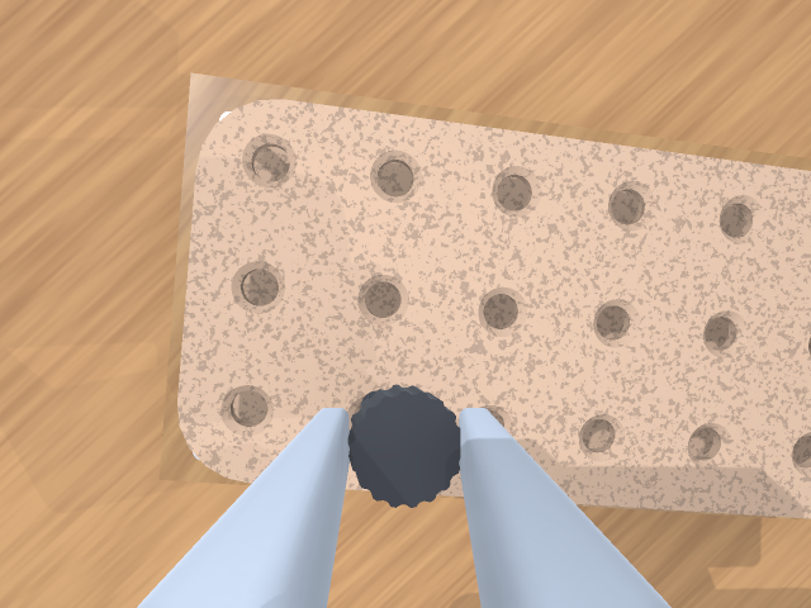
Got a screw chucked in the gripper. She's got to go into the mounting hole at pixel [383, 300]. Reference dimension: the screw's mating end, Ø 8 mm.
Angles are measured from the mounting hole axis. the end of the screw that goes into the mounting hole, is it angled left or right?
left
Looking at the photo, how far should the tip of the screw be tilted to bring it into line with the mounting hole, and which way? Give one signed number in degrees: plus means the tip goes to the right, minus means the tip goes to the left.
6°
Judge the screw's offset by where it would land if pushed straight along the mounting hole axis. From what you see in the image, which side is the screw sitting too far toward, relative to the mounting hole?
The left
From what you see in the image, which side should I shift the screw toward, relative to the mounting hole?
The right
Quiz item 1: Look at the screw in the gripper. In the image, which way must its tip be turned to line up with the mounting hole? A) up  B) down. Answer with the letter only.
A
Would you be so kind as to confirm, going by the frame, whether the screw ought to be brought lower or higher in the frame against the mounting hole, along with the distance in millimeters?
Higher, 25.3 mm
